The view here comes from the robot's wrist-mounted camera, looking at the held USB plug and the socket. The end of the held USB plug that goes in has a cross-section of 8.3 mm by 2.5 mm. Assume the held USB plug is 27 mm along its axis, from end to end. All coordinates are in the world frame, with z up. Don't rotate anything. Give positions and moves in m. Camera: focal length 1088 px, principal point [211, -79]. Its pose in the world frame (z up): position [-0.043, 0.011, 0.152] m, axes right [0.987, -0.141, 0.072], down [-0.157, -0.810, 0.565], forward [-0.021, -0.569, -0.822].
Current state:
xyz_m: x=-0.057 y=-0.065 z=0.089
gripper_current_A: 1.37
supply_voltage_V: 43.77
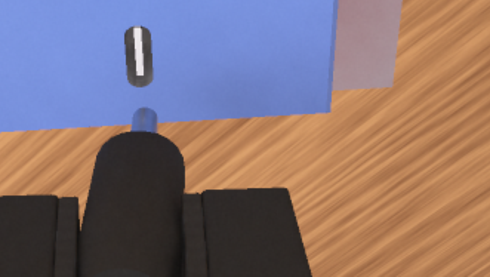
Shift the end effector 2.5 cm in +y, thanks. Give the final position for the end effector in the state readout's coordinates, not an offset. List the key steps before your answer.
Now at x=-0.057 y=-0.065 z=0.089
Move by x=0.000 y=0.025 z=0.000
x: -0.057 + 0.000 = -0.057
y: -0.065 + 0.025 = -0.040
z: 0.089 + 0.000 = 0.089
So: x=-0.057 y=-0.040 z=0.089
